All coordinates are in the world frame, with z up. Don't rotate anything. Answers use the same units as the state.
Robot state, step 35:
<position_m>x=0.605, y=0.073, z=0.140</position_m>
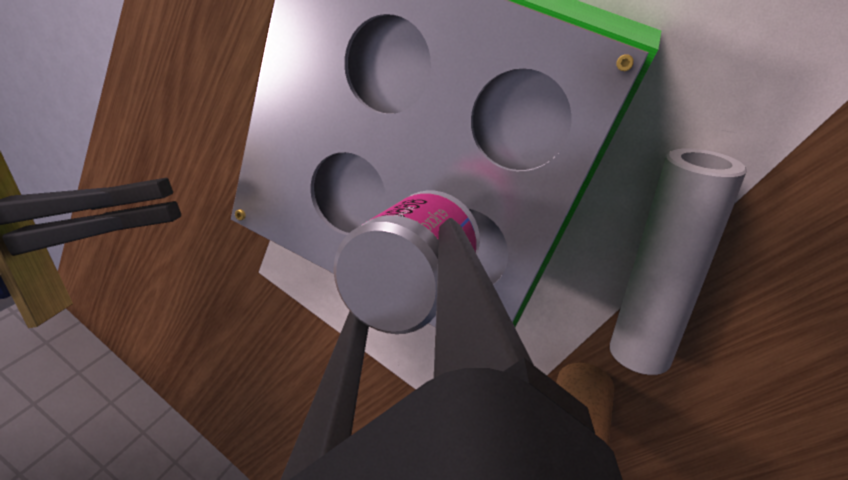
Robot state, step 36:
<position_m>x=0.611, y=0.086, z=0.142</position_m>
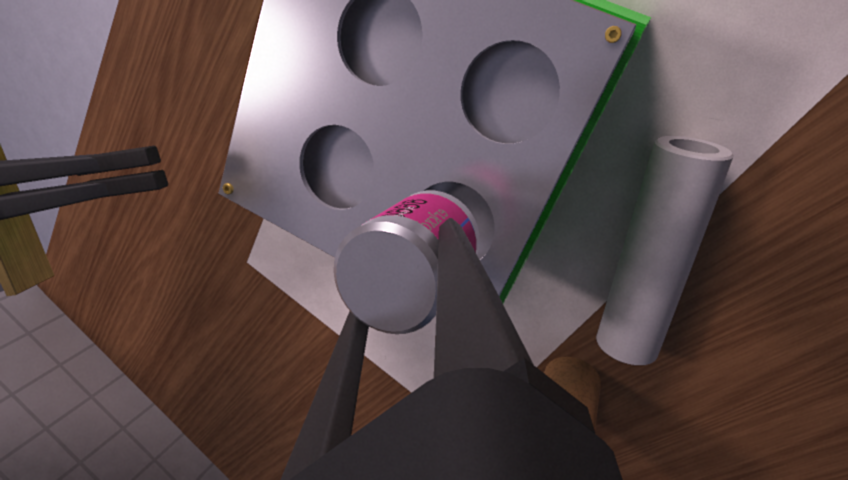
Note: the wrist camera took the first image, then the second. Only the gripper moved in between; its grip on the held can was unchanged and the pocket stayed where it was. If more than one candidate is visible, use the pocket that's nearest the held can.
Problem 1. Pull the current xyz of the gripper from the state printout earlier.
x=0.611, y=0.086, z=0.142

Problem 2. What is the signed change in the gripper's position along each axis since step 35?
x=0.006, y=0.013, z=0.002
